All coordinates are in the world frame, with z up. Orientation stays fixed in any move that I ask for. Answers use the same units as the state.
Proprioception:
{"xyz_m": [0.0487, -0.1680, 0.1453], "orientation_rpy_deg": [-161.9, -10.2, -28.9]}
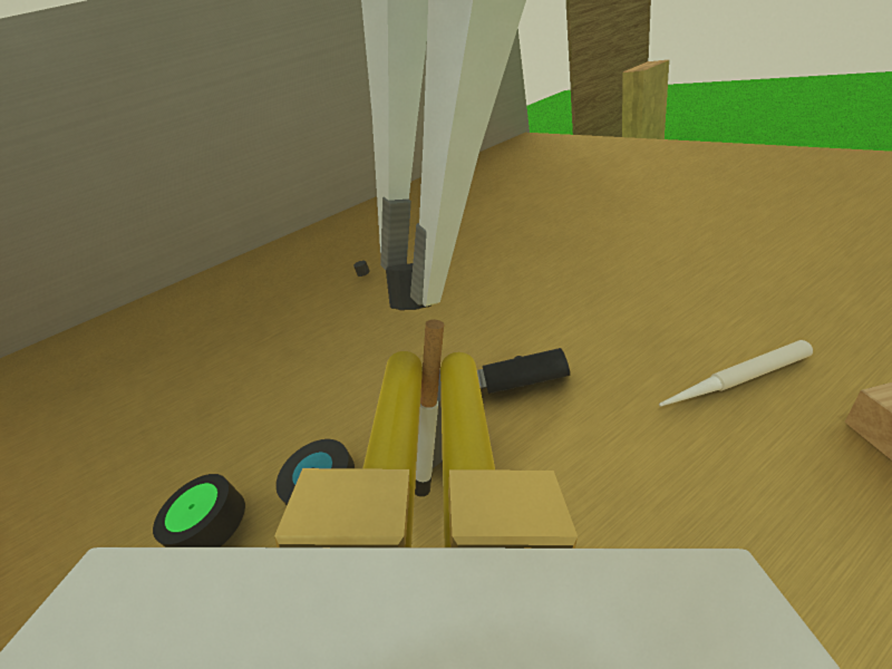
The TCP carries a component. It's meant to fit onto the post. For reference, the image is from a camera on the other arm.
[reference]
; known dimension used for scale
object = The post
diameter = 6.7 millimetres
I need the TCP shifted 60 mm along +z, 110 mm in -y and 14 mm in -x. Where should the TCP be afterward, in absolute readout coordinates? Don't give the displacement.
[0.0347, -0.2780, 0.2053]
